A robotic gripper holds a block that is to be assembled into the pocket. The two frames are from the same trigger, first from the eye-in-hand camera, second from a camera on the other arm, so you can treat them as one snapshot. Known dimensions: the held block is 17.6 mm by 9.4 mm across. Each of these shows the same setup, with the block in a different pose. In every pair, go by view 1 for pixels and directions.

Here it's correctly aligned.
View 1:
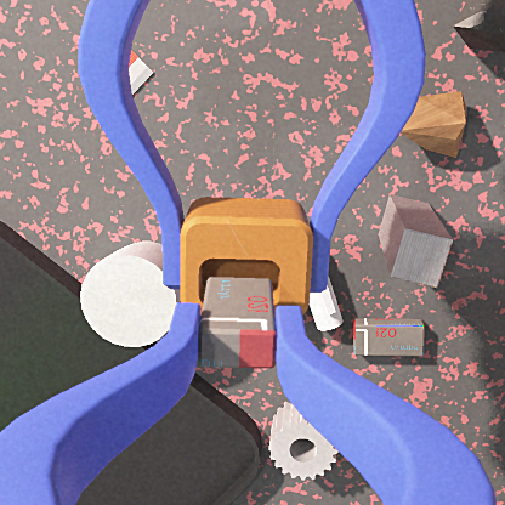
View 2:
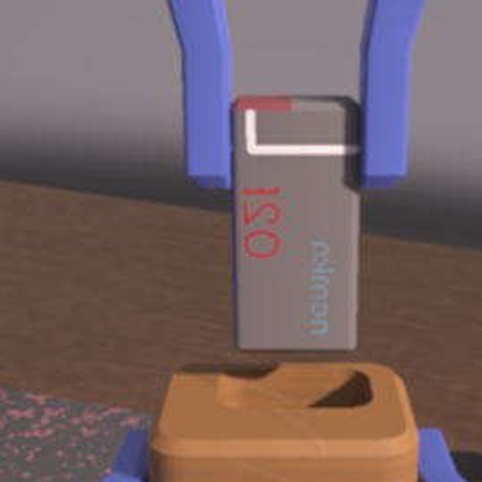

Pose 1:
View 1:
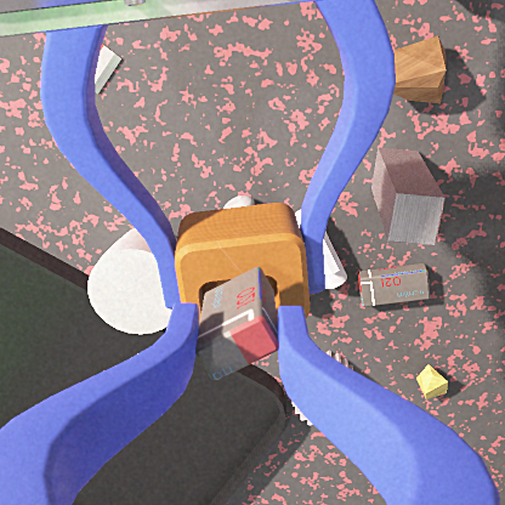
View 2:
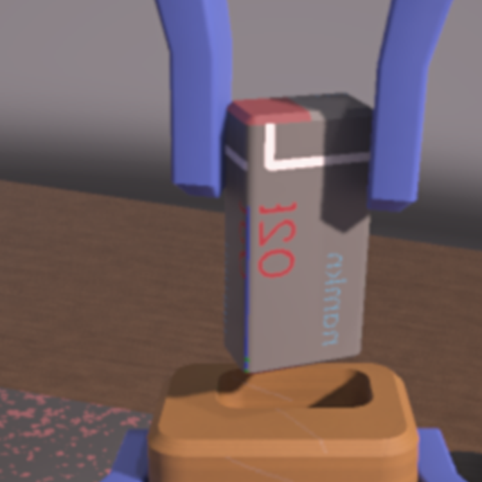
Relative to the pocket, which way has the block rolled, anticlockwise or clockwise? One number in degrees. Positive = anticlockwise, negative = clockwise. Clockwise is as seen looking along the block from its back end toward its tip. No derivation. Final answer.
22

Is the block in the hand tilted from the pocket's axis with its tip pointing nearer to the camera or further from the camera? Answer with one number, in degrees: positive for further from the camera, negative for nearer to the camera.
7

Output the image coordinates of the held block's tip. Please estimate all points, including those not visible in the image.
[239, 293]

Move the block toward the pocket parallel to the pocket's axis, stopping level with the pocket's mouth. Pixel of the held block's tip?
[238, 279]

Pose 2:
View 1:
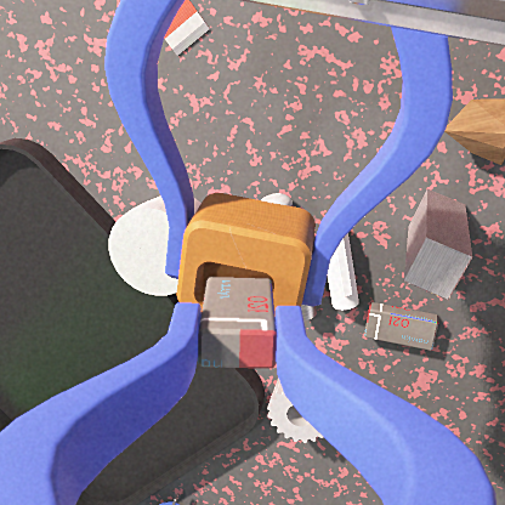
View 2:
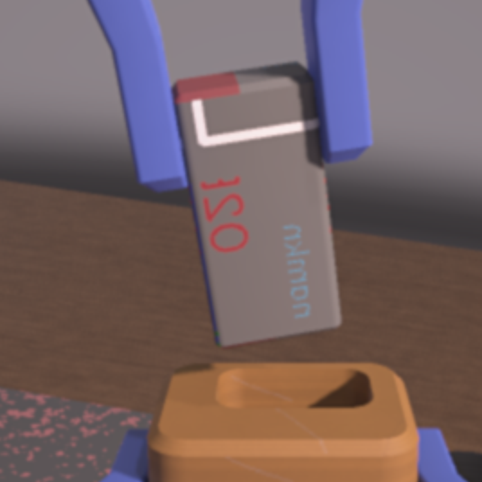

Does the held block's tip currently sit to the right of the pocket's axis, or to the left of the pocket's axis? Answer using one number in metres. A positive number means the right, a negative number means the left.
0.0018

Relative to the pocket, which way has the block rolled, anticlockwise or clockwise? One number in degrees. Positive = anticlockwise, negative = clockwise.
7

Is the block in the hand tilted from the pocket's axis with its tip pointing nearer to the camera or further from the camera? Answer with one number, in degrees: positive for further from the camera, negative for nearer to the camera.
9

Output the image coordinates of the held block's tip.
[239, 293]

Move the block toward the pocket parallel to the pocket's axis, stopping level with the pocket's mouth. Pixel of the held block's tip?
[245, 274]

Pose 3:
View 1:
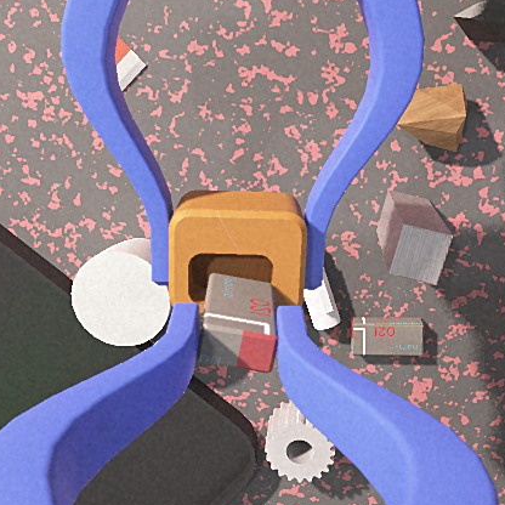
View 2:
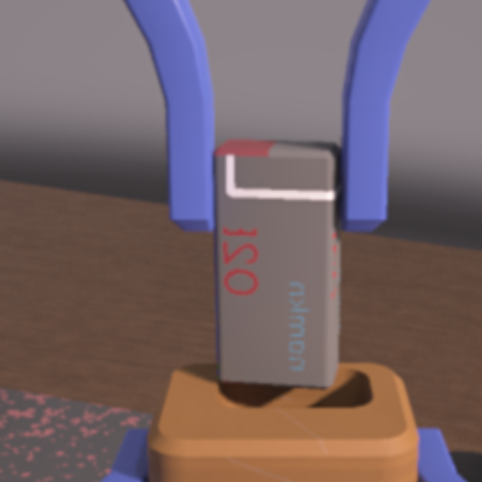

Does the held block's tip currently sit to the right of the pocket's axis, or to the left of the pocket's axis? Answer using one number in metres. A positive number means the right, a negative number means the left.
0.0025

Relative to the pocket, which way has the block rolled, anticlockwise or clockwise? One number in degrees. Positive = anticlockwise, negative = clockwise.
-9

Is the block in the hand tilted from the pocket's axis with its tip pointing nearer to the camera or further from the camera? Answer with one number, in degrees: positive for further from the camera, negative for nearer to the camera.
0

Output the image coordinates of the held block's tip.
[239, 293]

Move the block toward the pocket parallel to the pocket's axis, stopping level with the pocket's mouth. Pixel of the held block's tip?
[239, 292]

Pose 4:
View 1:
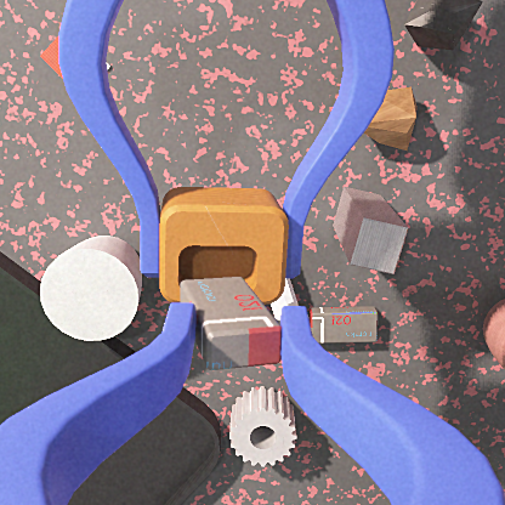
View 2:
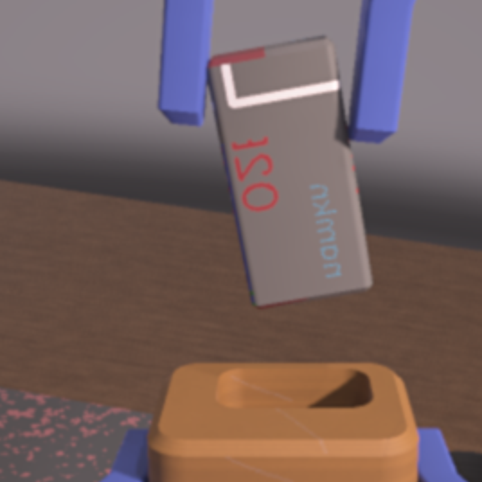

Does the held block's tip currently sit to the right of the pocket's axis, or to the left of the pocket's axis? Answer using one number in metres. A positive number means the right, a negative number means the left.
-0.0028

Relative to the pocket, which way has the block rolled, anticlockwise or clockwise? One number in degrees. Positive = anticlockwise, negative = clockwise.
1

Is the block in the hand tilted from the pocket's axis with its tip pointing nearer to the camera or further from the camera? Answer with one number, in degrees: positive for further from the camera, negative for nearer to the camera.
-1

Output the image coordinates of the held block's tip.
[211, 293]

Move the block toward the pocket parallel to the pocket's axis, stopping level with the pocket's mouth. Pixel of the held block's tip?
[209, 276]
